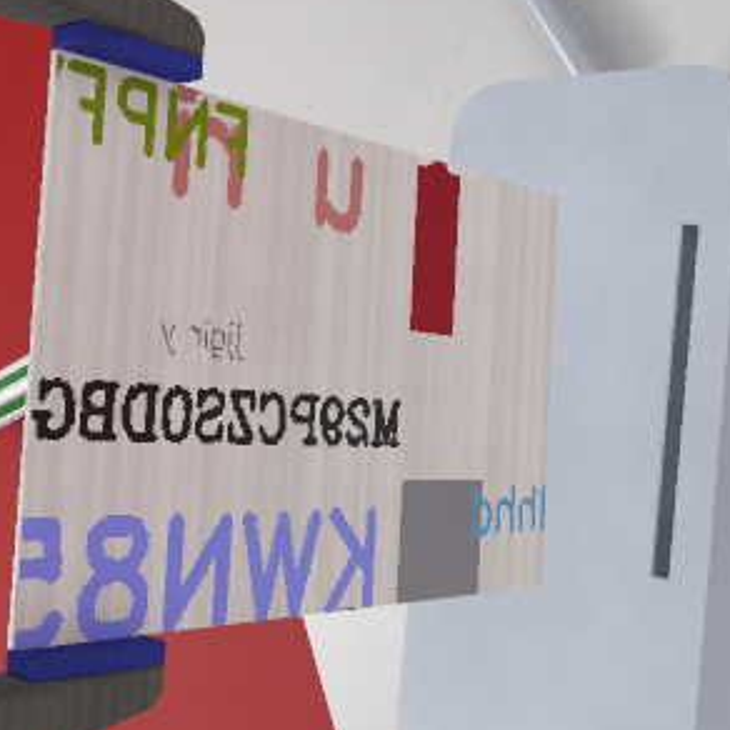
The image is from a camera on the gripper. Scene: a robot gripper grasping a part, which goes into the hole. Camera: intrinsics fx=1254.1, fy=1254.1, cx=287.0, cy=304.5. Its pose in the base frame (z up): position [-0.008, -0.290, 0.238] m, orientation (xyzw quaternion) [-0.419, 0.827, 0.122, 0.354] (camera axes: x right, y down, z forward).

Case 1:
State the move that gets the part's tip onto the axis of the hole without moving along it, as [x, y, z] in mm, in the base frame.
[-1.1, -1.3, 0.0]
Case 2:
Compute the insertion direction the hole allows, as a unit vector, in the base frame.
[0.00, 0.00, -1.00]
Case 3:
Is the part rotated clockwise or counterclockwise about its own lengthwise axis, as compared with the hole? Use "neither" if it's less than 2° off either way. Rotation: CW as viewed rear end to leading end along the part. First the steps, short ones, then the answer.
Across its leading end, its midline runs from (540, 575) to (556, 206)
Matched to the hole, that would run from (531, 573) to (564, 206)
So it's rolled about 3° counterclockwise
Answer: Counterclockwise
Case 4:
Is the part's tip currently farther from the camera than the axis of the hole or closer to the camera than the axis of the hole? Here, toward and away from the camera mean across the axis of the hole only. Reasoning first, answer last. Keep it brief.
Leading end at (548, 389), hole at (674, 399)
Gap along the axis ≈ 34.3 mm
Pushed straight in, it lands at (665, 399)
Its miss has a component of 9.9 px farther from the camera
Scale that way ≈ 5.91 px/mm
Offset = 9.9 / 5.91 = 1.7 mm
Answer: Farther
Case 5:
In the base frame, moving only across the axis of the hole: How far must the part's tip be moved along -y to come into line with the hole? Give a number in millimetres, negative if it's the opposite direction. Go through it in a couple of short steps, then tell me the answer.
Move down in the image ≈ 0.0 mm, along [-0.76, 0.64, 0.00]
Move farther from the camera ≈ -1.7 mm, along [0.64, 0.76, 0.00]
y: 0.0 × 0.64 + -1.7 × 0.76 = -1.3 mm
Answer: 1.3
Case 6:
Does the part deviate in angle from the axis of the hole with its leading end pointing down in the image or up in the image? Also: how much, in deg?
0°
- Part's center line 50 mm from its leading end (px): (304, 367)
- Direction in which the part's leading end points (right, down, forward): [0.69, 0.10, 0.72]
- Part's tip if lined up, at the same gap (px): (559, 389)
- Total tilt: 0°
